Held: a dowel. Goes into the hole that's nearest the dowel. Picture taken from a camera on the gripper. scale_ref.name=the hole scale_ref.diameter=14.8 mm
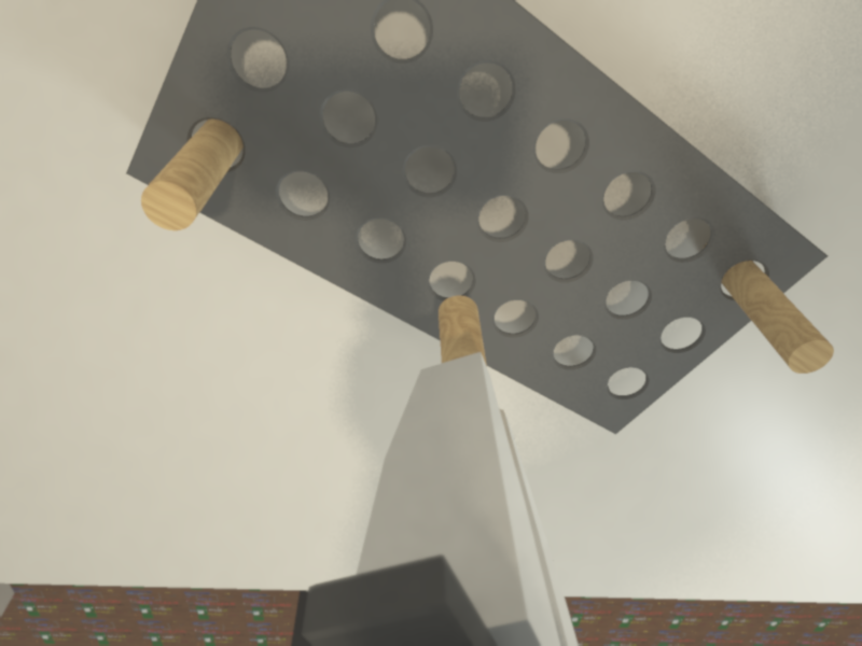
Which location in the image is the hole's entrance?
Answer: (451, 281)
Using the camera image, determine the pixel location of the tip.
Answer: (458, 312)
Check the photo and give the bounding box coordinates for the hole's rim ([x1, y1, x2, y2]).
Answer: [429, 262, 473, 300]
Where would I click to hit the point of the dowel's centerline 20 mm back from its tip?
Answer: (462, 352)
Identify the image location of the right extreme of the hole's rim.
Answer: (473, 279)
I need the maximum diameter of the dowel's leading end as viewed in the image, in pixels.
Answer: 40 px
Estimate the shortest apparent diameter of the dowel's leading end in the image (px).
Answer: 32 px
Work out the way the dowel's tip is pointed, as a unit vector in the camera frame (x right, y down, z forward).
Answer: [-0.02, -0.58, 0.81]
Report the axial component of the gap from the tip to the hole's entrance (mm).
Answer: 18.6 mm
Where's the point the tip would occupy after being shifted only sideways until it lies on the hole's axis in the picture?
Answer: (454, 313)
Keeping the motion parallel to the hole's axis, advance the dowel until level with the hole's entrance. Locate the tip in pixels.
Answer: (454, 280)
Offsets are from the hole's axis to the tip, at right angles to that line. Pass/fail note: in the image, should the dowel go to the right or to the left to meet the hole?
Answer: To the left
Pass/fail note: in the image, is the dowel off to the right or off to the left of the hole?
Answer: Off to the right
